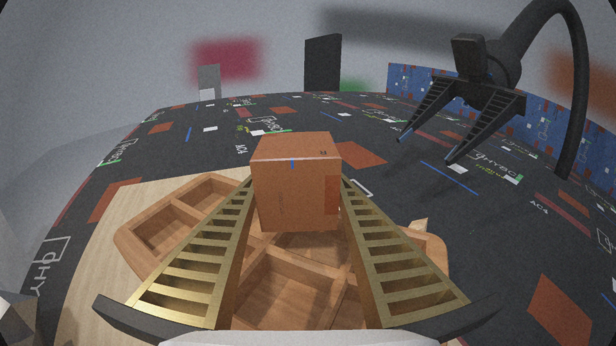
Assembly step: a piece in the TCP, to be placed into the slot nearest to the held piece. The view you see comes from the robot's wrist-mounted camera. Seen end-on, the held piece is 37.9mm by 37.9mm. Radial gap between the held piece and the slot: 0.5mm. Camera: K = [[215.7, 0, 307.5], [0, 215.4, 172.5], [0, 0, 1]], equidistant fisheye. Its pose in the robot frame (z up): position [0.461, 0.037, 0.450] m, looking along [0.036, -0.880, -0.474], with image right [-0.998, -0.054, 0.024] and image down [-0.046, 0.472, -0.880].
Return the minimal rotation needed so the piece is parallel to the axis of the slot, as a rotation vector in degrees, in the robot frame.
[-1, -2, 0]
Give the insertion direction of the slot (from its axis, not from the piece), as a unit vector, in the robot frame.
[0.00, 0.00, -1.00]
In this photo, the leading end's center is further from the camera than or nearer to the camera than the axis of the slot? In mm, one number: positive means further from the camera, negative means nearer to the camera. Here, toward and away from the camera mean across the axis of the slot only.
+4.4
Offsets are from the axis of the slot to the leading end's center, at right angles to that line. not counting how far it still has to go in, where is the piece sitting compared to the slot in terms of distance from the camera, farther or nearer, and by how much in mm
farther, 4.4 mm
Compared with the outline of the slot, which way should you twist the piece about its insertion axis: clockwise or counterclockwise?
Twist it clockwise.
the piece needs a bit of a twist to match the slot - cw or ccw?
cw
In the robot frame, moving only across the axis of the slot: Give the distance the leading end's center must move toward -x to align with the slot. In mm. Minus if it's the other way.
+12.1
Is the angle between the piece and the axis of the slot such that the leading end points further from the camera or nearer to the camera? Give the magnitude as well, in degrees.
Nearer, 1 deg
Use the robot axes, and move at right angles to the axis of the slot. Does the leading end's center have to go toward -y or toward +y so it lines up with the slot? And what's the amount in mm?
+y, 4.1 mm
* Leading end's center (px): (299, 209)
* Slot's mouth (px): (319, 231)
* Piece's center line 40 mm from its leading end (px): (295, 143)
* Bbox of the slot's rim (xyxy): [273, 205, 358, 266]
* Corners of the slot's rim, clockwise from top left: (303, 205), (358, 221), (340, 266), (273, 242)
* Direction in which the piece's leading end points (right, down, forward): [0.02, 0.89, 0.46]
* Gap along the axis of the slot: 12.7 mm
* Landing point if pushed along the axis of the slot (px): (299, 226)
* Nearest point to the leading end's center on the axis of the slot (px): (320, 215)
